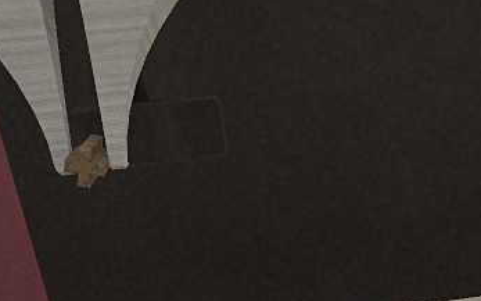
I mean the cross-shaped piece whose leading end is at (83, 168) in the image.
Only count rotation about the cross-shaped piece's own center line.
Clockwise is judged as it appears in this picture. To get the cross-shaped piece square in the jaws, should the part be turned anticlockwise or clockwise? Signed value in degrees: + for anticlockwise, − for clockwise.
14
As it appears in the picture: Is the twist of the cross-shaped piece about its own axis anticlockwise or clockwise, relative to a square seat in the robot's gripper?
clockwise
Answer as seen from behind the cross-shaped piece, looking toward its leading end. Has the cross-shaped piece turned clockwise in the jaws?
no
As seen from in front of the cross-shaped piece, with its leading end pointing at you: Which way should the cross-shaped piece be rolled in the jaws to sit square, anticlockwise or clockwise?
anticlockwise
